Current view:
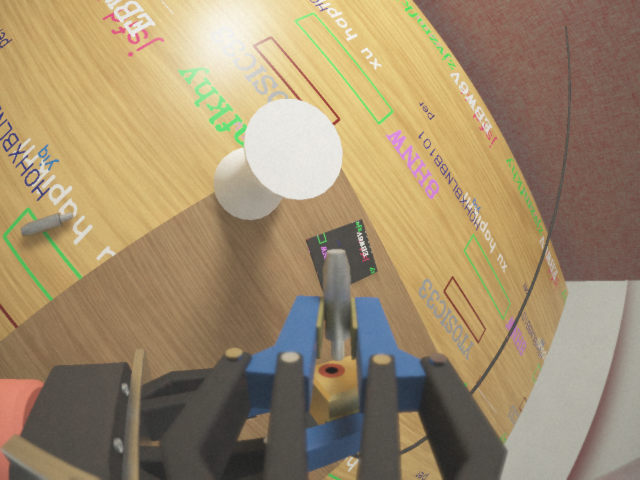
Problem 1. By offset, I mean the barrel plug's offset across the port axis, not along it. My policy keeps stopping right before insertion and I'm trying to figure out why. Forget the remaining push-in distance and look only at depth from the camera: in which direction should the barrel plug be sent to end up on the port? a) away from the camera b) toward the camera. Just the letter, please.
a
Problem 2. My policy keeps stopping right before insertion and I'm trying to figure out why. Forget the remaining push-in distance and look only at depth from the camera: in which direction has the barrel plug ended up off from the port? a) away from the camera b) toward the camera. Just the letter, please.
b
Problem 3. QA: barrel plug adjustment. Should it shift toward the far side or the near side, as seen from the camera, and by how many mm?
Far side, 1 mm
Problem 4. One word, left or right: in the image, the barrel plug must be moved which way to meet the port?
left
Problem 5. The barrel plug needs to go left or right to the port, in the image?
Left
